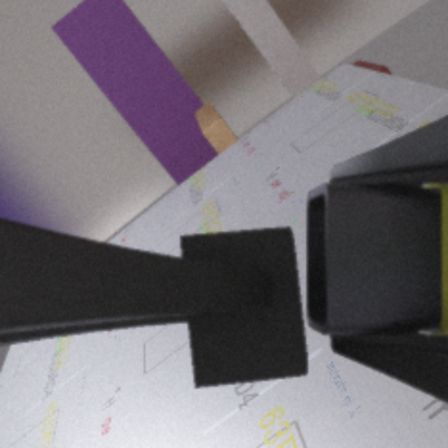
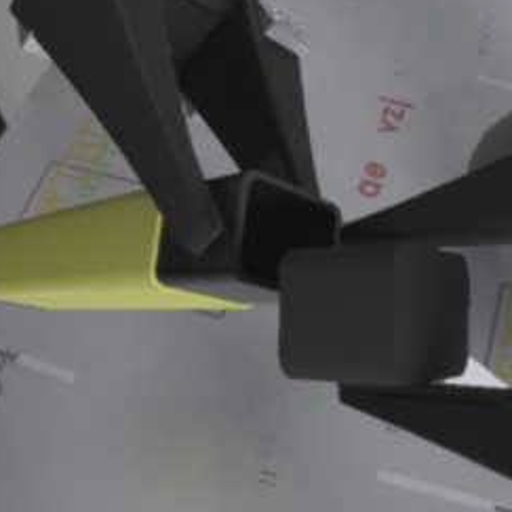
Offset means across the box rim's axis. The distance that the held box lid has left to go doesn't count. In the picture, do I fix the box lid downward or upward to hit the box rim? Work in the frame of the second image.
Fix it upward in the picture.

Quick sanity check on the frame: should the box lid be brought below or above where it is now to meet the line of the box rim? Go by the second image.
Above

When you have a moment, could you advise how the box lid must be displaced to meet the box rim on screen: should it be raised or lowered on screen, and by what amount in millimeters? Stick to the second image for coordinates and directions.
Raised, 15.4 mm

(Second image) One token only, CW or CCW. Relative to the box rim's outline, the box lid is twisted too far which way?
CCW

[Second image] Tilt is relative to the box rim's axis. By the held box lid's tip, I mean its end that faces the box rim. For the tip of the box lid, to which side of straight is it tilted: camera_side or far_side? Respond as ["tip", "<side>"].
["tip", "camera_side"]

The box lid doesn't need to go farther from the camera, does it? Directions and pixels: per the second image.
No, it doesn't.

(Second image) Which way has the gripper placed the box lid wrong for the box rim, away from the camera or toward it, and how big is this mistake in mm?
Away from the camera, 6.9 mm.
